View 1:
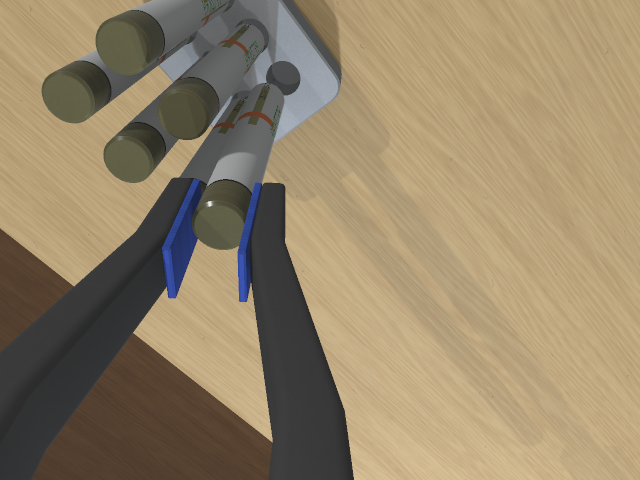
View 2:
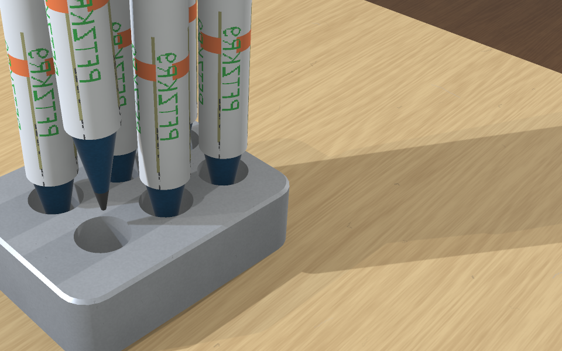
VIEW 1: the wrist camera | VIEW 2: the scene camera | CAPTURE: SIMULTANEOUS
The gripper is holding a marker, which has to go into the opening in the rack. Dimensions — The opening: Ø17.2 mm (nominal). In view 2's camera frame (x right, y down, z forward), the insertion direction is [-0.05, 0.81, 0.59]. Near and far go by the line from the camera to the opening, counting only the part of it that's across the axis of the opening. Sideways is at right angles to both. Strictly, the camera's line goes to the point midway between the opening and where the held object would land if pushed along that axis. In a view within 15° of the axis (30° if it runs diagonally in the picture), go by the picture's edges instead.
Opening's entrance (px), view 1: x=283, y=78
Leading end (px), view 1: x=273, y=80
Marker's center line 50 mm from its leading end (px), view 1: x=261, y=115
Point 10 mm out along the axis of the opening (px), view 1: x=280, y=83
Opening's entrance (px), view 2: x=103, y=234
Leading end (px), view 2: x=103, y=208
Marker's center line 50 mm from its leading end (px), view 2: x=85, y=63
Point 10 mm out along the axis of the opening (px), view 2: x=100, y=207
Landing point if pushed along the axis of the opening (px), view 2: x=105, y=226
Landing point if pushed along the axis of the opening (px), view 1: x=275, y=77
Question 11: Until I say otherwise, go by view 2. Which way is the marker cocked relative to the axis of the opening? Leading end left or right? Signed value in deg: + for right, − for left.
1
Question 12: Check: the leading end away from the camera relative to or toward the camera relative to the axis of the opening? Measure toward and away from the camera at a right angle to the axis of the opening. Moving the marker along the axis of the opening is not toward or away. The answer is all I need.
Away
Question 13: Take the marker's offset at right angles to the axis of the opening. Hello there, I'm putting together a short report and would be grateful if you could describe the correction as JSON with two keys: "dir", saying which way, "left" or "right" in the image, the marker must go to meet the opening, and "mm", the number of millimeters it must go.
{"dir": "left", "mm": 0.8}
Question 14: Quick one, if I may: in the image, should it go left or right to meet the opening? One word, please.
left
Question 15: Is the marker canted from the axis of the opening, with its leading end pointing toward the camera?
No
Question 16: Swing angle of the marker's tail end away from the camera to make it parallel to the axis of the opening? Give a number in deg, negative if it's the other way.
2
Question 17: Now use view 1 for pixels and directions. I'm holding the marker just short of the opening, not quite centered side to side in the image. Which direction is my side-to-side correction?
Rightward.
